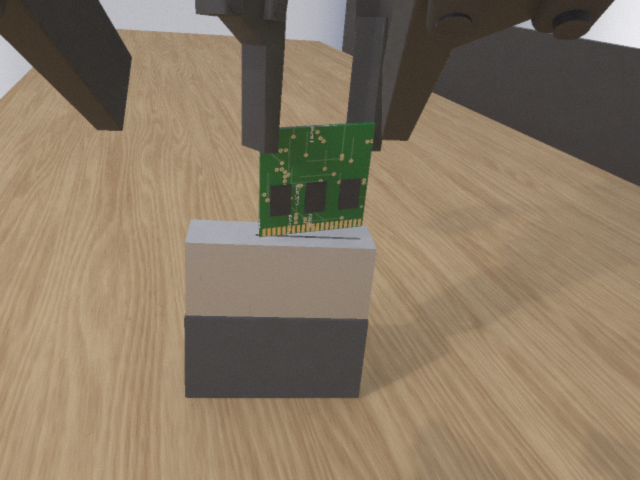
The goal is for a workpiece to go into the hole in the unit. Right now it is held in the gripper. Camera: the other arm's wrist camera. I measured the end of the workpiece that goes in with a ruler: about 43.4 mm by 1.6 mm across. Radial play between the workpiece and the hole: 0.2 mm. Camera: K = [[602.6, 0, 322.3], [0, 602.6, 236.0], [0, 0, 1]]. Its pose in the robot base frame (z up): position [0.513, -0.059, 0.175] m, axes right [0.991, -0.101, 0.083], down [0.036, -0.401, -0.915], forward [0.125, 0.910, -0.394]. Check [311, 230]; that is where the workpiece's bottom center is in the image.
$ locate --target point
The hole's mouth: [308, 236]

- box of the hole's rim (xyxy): [255, 234, 360, 239]
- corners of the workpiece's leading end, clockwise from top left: [259, 235], [360, 224], [361, 226], [259, 237]
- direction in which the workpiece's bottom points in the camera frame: [-0.07, 0.82, 0.57]
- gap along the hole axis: 4 mm
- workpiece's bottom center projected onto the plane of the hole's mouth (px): [310, 240]
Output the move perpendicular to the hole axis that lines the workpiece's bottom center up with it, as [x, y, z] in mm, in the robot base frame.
[-0.5, 3.9, 0.0]
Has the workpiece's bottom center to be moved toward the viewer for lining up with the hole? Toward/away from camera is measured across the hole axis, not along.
no
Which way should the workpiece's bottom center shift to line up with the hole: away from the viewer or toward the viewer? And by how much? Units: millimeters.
away, 4 mm
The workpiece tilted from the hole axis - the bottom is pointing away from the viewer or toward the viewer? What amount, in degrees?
away, 11.3°
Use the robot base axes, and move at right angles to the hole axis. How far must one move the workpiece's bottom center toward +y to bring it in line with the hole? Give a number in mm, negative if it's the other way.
+4
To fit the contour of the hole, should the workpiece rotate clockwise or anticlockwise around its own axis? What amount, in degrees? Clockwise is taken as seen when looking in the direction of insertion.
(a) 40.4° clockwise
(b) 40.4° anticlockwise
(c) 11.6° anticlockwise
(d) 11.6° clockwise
d
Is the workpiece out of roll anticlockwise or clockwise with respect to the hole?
anticlockwise
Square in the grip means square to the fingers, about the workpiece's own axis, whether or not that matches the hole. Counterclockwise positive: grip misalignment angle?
-15.5°
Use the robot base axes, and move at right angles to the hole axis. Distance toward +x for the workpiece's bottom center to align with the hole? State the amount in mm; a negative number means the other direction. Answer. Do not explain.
0
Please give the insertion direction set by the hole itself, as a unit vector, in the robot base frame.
[0.00, 0.00, -1.00]
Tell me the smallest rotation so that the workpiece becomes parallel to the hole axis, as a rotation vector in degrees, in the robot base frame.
[-11, 2, 0]
